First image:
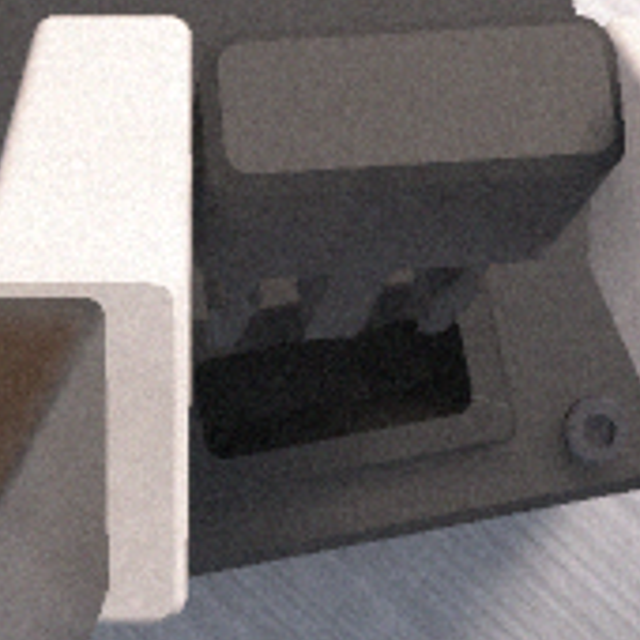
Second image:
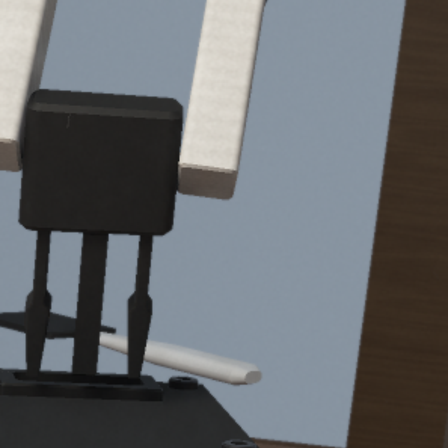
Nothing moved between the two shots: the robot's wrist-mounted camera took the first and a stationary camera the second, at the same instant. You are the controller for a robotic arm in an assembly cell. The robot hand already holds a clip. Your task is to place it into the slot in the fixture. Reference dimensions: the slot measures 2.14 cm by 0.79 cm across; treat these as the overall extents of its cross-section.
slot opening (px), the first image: x=333, y=386
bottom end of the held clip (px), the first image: x=323, y=296
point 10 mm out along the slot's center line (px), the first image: x=345, y=397
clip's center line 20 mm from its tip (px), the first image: x=355, y=228
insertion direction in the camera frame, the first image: [-0.03, 0.11, 0.99]
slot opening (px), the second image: x=79, y=378
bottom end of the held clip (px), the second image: x=84, y=368
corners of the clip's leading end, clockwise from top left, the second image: x=28, y=358, x=140, y=360, x=140, y=378, x=26, y=376
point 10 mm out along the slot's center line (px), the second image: x=87, y=321
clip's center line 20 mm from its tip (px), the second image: x=93, y=259
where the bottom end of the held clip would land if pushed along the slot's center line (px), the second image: x=81, y=386
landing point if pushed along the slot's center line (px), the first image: x=320, y=294
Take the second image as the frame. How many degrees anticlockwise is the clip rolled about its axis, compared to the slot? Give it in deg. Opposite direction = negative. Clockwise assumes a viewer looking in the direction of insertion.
-7
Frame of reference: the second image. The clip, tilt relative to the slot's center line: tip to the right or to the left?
right
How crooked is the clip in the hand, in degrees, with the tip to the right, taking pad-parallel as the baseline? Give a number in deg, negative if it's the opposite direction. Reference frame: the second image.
+3
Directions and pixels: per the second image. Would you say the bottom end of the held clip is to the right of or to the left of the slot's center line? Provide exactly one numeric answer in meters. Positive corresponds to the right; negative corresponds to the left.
+0.001
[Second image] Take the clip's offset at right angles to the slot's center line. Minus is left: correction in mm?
-1 mm
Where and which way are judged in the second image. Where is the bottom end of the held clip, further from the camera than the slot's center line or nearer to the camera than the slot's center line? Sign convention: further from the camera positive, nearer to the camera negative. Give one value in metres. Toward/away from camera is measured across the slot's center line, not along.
-0.007
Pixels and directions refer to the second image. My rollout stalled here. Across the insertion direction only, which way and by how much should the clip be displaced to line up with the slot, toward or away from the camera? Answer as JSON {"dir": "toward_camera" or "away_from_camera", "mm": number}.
{"dir": "away_from_camera", "mm": 7}
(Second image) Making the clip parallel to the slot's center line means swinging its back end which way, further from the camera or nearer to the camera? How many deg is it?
15° further
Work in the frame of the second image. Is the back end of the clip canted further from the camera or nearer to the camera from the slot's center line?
nearer
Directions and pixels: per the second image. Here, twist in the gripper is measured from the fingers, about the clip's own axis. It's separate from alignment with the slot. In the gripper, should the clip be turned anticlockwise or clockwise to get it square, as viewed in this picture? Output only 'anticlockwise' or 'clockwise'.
clockwise
